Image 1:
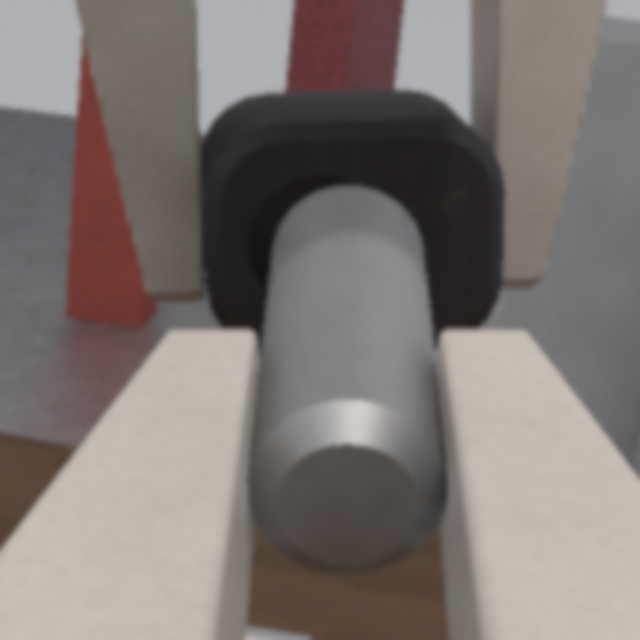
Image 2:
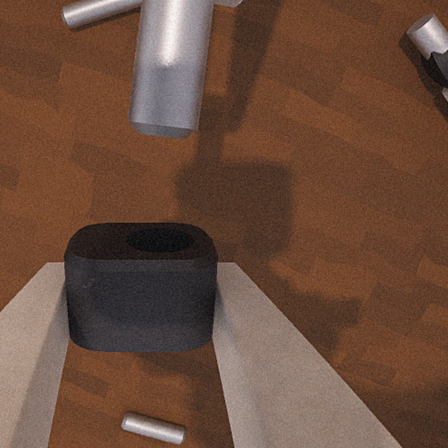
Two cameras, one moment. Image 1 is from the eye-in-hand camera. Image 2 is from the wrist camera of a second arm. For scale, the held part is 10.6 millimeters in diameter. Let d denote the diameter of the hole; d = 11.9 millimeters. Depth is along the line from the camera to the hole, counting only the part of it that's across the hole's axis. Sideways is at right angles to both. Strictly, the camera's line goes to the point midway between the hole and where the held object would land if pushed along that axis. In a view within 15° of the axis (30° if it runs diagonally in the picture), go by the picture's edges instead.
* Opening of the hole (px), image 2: (160, 239)
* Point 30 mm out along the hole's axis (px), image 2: (162, 59)
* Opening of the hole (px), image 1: (319, 244)
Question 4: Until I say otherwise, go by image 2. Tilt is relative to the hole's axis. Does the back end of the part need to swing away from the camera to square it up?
No
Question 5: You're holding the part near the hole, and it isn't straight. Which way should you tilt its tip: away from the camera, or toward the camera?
away
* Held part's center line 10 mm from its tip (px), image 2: (169, 70)
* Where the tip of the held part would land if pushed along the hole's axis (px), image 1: (321, 189)
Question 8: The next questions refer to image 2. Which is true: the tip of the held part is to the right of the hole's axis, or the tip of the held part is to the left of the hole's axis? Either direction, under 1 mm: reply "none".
none
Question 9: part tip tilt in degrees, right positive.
-7
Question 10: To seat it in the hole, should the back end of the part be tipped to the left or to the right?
left
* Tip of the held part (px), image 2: (161, 135)
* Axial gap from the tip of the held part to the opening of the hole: 18.5 mm
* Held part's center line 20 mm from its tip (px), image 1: (347, 369)
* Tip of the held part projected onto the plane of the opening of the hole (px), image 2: (159, 249)
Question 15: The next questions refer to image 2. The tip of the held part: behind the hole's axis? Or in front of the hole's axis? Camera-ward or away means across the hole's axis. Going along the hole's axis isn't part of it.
In front
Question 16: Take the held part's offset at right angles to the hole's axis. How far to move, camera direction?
4.7 mm away from the camera.
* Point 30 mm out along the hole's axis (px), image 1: (365, 362)
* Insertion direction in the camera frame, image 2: [0.00, 0.92, 0.40]
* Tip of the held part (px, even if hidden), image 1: (348, 247)
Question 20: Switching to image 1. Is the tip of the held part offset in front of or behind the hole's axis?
In front
